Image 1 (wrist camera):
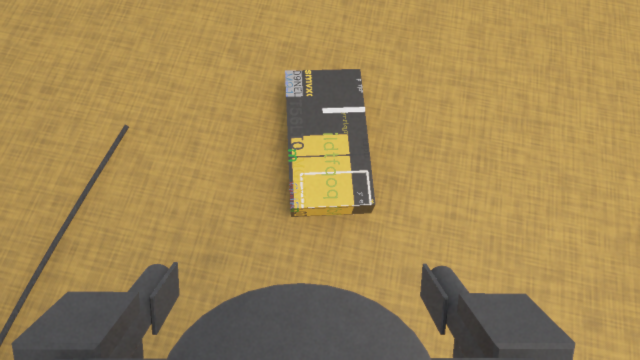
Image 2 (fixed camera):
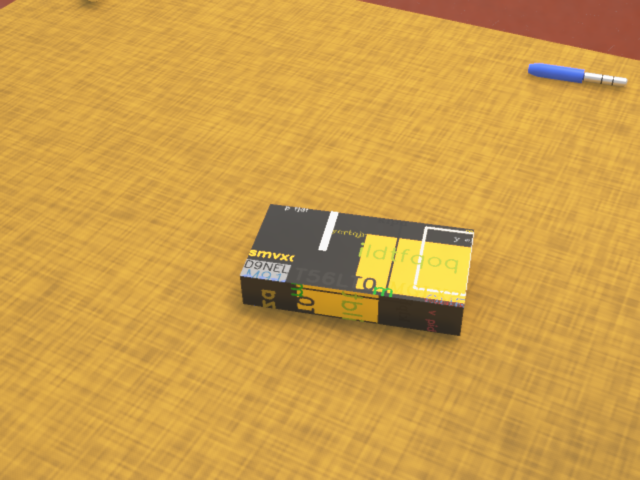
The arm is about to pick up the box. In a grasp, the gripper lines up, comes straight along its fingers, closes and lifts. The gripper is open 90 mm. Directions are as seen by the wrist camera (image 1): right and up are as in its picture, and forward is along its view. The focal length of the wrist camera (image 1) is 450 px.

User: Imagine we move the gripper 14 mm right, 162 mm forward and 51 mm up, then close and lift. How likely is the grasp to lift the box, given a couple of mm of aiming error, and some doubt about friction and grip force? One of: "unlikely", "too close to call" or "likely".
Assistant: likely
